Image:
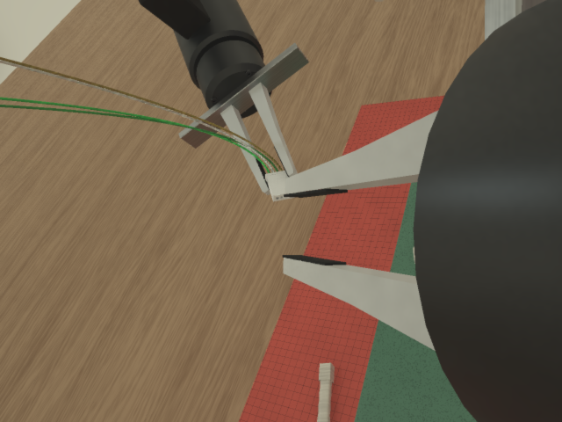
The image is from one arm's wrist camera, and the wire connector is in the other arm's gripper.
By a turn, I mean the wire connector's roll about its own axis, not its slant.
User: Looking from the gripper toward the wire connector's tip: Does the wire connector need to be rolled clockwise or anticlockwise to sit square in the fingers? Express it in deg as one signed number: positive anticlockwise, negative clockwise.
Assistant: -32
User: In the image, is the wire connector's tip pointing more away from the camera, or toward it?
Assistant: toward
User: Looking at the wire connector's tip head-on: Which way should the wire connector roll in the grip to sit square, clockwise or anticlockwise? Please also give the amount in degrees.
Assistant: anticlockwise, 32 degrees
